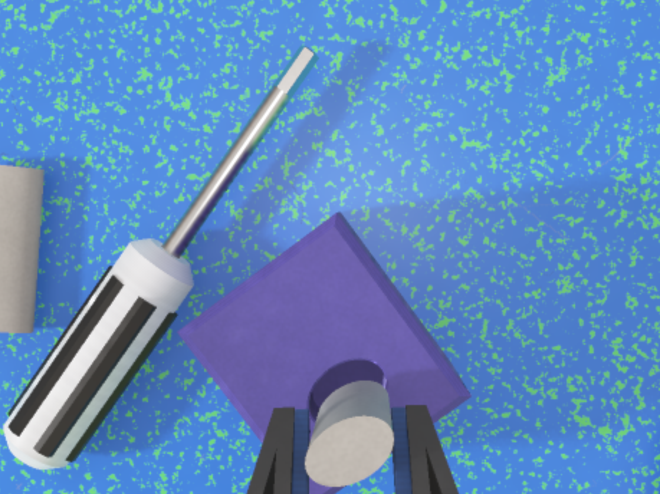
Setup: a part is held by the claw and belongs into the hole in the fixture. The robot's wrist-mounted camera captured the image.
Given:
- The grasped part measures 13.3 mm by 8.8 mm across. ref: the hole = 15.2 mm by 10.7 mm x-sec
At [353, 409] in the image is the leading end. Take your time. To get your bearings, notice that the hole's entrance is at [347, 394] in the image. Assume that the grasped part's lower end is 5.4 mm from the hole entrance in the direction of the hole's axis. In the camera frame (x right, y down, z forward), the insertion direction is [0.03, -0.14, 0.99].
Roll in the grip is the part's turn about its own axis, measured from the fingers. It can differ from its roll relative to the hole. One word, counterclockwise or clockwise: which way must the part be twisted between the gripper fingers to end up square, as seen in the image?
clockwise

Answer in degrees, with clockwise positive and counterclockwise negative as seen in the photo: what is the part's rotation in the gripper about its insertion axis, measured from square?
-28°

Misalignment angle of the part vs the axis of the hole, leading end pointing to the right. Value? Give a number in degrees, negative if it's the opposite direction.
1

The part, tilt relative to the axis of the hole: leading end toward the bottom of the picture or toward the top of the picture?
down

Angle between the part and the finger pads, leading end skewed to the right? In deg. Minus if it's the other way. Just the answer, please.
1

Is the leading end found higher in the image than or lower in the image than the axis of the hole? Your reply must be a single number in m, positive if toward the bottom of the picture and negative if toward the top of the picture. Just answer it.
0.002

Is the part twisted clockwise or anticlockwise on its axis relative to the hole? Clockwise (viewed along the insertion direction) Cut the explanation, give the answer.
clockwise

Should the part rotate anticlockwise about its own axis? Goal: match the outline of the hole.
yes
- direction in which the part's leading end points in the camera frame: [0.04, -0.11, 0.99]
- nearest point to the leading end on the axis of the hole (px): [347, 399]
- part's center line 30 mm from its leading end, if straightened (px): [352, 450]
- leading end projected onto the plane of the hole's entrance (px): [353, 403]
